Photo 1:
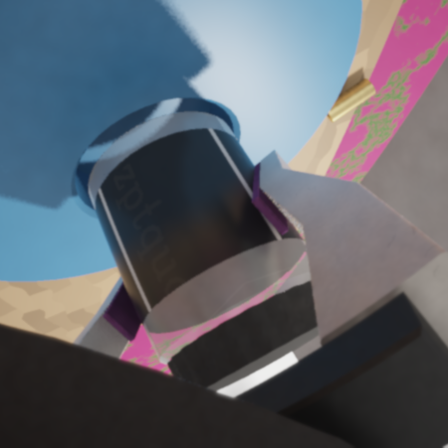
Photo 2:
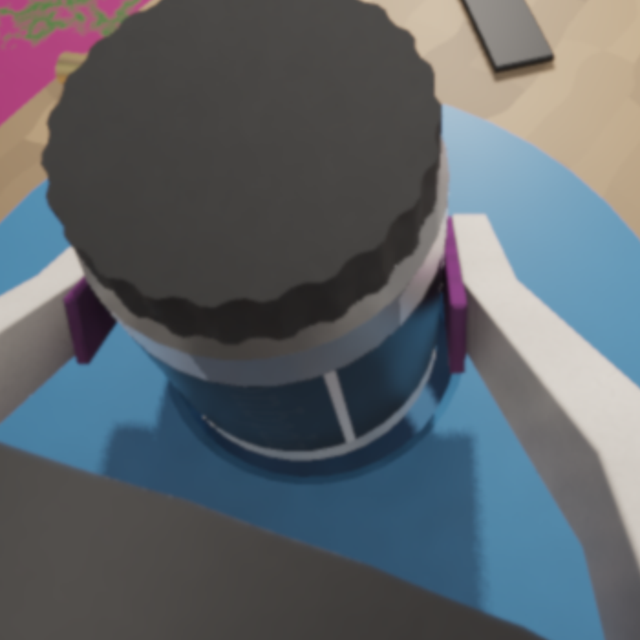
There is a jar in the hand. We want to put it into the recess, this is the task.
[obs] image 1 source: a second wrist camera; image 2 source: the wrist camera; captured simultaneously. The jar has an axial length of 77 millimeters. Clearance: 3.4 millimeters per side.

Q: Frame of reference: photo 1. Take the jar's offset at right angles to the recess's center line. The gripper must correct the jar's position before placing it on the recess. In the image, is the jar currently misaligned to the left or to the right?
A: To the right

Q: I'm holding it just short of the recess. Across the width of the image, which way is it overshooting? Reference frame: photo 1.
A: To the right.

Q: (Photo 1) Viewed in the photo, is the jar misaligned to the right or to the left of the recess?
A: Right

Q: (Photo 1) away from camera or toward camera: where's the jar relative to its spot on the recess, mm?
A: toward camera, 1.1 mm

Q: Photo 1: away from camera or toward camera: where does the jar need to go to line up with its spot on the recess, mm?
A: away from camera, 1.1 mm
